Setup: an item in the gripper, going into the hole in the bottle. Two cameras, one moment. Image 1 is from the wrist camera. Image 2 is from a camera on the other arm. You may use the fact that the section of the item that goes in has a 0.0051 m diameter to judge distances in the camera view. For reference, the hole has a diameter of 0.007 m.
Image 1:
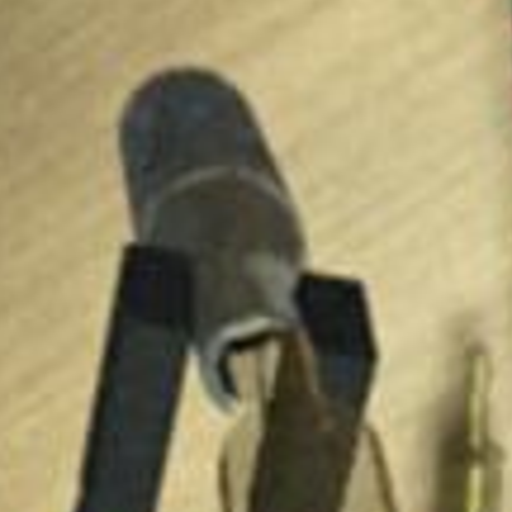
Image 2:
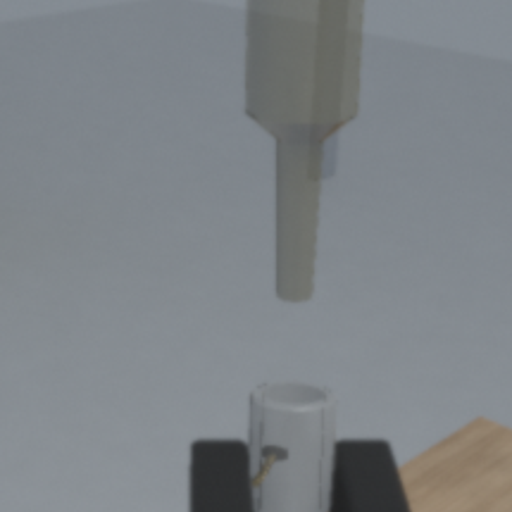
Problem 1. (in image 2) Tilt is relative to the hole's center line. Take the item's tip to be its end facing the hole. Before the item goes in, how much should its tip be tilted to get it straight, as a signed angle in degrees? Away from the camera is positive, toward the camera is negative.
-6.9°
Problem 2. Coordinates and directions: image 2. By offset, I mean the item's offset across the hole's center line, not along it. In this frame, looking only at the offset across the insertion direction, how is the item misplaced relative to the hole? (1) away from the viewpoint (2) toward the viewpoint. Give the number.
1
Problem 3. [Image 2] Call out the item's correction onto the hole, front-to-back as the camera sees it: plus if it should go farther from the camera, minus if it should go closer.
-4.7 mm
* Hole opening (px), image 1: (257, 366)
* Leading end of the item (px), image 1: (282, 350)
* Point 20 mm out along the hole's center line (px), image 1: (281, 446)
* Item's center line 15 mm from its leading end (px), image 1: (295, 432)
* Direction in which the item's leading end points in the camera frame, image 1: [-0.02, -0.37, 0.93]
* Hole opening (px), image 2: (293, 393)
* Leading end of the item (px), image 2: (294, 295)
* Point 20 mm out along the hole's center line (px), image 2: (300, 218)
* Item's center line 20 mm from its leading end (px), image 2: (300, 123)
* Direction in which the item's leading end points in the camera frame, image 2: [0.00, 0.93, 0.36]
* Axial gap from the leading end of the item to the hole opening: 10.2 mm
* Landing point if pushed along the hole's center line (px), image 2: (291, 380)
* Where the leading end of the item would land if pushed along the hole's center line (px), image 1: (269, 314)
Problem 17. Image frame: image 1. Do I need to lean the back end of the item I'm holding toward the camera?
Yes.
